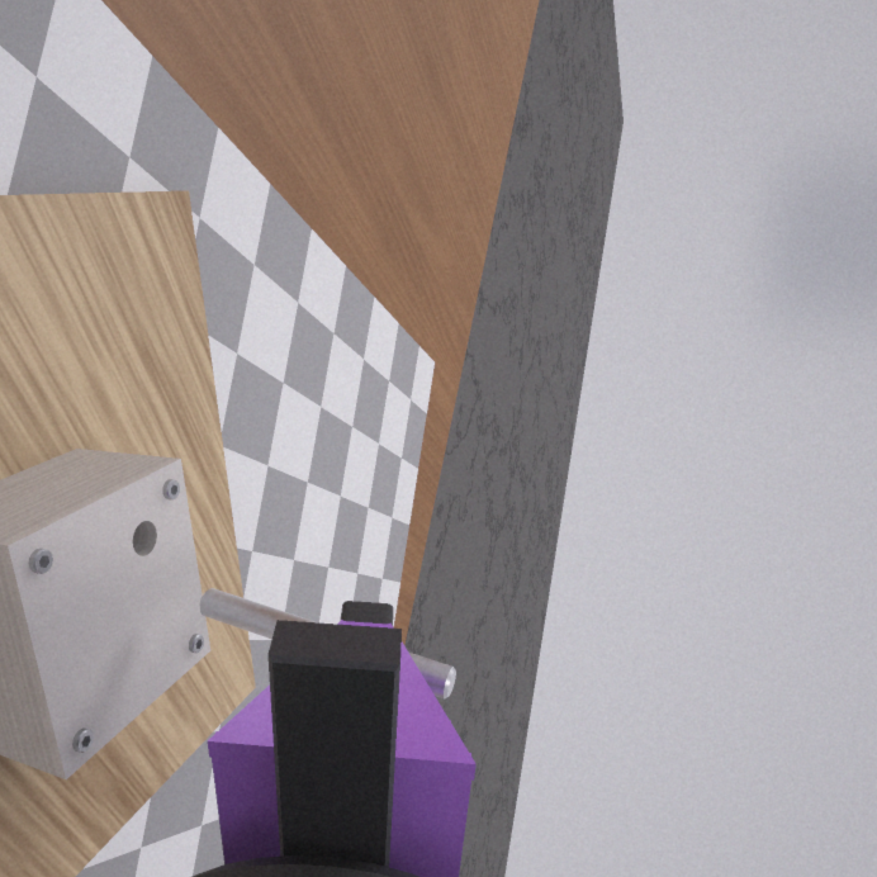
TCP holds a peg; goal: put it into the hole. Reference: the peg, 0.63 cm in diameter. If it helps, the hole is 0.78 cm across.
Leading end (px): [206, 601]
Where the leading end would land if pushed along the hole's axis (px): [163, 592]
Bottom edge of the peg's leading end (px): [202, 612]
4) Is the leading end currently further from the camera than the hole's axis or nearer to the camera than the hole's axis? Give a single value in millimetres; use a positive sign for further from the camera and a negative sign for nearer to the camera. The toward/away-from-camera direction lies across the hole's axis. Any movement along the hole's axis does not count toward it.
10.2
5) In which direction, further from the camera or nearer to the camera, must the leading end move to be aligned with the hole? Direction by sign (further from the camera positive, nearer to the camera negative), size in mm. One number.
-10.2
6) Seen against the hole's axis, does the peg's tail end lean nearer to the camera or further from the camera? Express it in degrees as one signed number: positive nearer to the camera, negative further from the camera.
-5.3
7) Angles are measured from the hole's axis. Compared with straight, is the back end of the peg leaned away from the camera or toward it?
Away from the camera
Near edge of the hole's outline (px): [133, 535]
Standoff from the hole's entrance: 12.0 mm
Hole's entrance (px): [145, 538]
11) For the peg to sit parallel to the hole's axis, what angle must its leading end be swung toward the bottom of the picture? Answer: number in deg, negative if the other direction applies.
6.3
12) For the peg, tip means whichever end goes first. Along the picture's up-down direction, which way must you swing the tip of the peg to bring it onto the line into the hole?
Downward
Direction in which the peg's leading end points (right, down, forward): [-0.90, -0.22, 0.39]
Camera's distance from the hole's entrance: 16.7 cm
